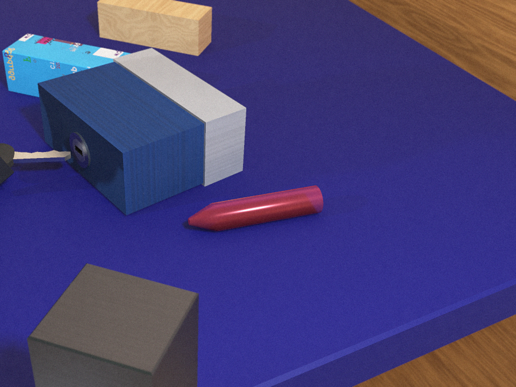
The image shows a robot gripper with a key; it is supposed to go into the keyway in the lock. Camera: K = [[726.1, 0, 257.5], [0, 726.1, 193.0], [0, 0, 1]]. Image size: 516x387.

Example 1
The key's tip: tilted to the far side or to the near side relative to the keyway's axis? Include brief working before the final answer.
If it were straight, the key would be seen about 69° from end-on
It's seen about 96° from end-on
Its back end leans 96 - 69 = 27° to the far side, so its tip points to the near side
Answer: near side
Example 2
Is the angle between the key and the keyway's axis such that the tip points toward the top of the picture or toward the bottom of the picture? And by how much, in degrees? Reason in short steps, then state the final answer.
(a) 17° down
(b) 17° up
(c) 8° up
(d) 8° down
Tip at (70, 154)
30 mm back along its center line: (15, 157)
If it were straight, that would be at (20, 172)
The difference has a component of 16.1 px toward the top of the picture
At about 1.83 px/mm, that's 16.1 / 1.83 = 8.8 mm
Its back end leans asin(8.8 / 30) = 17° that way, so its tip points toward the bottom of the picture
Answer: a
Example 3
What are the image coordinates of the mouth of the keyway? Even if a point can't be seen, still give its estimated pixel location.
(78, 150)
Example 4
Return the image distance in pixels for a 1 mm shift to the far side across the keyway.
0.7
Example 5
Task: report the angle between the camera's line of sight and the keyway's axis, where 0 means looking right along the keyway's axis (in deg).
68
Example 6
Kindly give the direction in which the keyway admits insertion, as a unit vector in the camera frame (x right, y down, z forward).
[0.76, -0.34, 0.55]
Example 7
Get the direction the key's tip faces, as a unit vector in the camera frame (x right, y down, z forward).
[0.99, -0.05, 0.15]
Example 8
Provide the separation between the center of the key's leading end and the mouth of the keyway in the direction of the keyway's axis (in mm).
3.6
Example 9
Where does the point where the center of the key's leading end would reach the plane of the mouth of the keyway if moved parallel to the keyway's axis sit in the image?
(76, 152)
